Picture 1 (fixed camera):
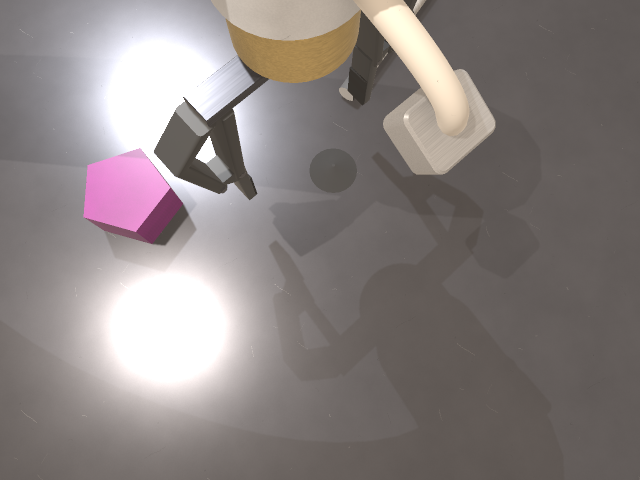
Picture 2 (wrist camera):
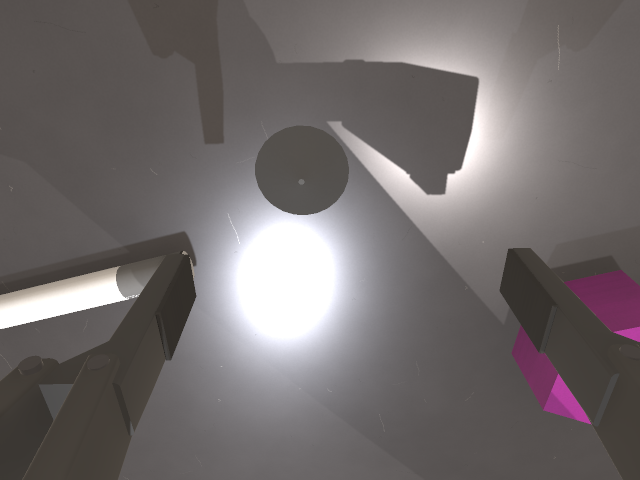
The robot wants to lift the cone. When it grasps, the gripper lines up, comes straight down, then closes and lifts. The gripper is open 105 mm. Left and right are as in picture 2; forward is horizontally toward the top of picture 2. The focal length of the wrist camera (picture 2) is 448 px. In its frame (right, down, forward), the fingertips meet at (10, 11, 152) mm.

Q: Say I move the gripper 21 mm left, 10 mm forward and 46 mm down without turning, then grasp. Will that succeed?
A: No.

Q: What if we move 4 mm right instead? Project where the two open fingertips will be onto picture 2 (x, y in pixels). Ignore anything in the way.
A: (205, 275) and (515, 269)

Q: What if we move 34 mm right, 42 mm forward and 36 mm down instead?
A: (295, 125) and (582, 120)

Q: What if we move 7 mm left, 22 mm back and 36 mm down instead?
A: (202, 275) and (445, 270)

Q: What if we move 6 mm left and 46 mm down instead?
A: (203, 217) and (448, 213)

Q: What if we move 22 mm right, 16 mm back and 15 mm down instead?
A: (265, 288) and (538, 283)

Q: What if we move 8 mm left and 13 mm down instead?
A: (180, 256) and (469, 251)

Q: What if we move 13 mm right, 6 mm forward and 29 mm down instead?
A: (242, 221) and (510, 217)

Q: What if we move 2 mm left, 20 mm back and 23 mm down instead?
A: (208, 286) and (468, 282)
